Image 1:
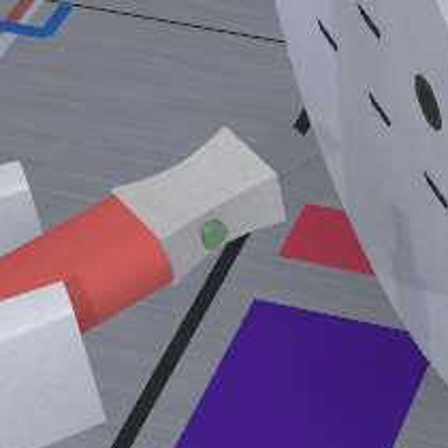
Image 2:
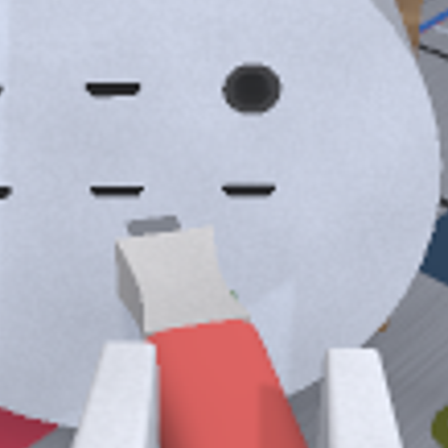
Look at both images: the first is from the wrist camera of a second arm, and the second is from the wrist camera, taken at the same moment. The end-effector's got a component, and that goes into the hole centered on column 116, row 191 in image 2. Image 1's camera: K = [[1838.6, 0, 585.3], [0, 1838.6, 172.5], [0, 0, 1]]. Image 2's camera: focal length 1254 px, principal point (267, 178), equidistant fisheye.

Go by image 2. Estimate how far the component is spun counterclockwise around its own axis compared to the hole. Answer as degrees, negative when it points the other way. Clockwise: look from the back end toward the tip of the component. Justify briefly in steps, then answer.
Across its tip, its midline runs from (126, 224) to (175, 218)
Matched to the hole, that would run from (126, 224) to (175, 218)
So it's rolled about 0°
=> 0
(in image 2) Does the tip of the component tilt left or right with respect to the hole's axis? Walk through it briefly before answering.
Tip at (150, 221)
30 mm back along its center line: (211, 390)
If it were straight, that would be at (147, 393)
The difference has a component of 64.2 px right
At about 9.89 px/mm, that's 64.2 / 9.89 = 6.5 mm
Its back end leans asin(6.5 / 30) = 13° that way, so its tip points left
=> Left
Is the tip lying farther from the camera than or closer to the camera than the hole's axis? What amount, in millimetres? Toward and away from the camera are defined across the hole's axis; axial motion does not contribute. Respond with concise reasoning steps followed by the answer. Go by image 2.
Image 2: tip at (150, 221), hole at (116, 191)
Image 1: tip at (308, 142), hole at (379, 110)
Let g be the gap along the axis, d the offset away from image 2's camera, and s the offset to the right in image 2
s ≈ 4.4 mm
In image 2 it looks 3.2 mm out along the axis: 0.55 g + 0.83 d - 0.02 s = 3.2
In image 1 it looks 9.6 mm out along the axis: 0.97 g + 0.19 d - 0.17 s = 9.6
Solving: g = 11.4 mm, d = -3.6 mm
=> 3.6 mm closer
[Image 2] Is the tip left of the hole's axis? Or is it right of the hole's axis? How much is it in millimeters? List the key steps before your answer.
Tip at (150, 221), hole at (116, 191)
Gap along the axis ≈ 11.4 mm
Pushed straight in, it lands at (152, 169)
Its miss has a component of 34.4 px right
Scale that way ≈ 7.8 px/mm
Offset = 34.4 / 7.8 = 4.4 mm
=> 4.4 mm right
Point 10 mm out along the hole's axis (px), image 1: (308, 136)
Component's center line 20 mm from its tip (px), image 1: (172, 220)
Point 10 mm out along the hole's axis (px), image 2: (113, 237)
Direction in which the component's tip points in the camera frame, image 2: [-0.28, -0.54, 0.80]
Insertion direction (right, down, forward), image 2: [-0.06, -0.54, 0.84]
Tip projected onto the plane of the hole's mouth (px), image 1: (392, 112)
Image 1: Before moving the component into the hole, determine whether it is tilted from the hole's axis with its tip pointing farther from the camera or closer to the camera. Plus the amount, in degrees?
9° farther
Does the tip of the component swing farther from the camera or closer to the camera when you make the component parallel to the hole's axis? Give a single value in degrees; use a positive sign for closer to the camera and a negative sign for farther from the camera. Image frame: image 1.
9
